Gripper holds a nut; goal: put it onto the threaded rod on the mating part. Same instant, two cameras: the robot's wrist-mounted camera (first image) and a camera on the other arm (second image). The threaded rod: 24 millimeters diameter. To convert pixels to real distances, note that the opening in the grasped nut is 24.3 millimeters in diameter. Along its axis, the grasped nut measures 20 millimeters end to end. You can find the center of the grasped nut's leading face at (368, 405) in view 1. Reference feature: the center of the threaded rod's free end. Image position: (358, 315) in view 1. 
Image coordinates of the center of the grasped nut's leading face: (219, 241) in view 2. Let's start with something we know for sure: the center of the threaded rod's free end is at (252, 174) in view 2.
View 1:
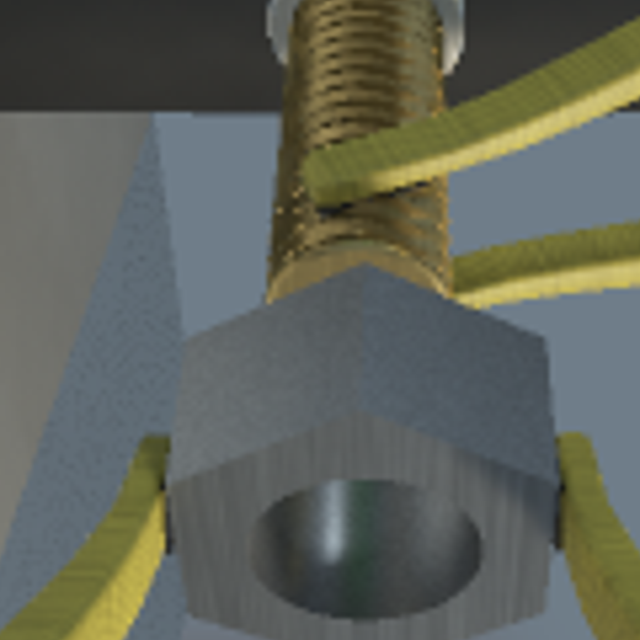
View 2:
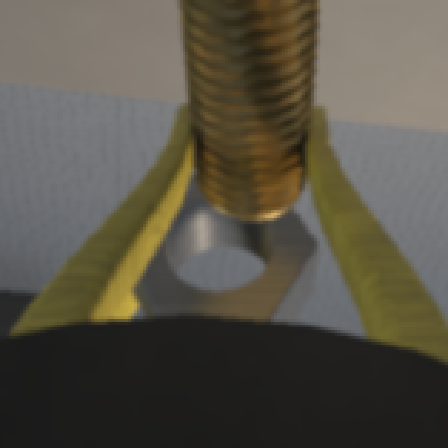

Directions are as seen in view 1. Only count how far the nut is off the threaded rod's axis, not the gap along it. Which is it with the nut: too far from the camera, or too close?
Too close to the camera, 7 mm.

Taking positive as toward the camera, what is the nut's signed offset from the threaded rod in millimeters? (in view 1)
+7 mm

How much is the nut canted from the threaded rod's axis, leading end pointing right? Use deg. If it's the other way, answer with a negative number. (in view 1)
0
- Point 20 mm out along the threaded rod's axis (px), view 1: (354, 436)
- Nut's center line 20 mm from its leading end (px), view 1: (365, 550)
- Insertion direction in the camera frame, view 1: [-0.03, -0.72, 0.69]
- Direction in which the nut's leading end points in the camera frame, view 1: [-0.03, -0.72, 0.69]
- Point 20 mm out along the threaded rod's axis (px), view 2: (253, 230)
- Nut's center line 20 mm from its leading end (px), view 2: (222, 288)
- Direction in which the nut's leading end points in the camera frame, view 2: [0.01, -0.72, -0.69]
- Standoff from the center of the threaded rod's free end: 22 mm
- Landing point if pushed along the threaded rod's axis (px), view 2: (215, 181)
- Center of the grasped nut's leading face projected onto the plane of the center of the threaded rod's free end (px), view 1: (372, 272)
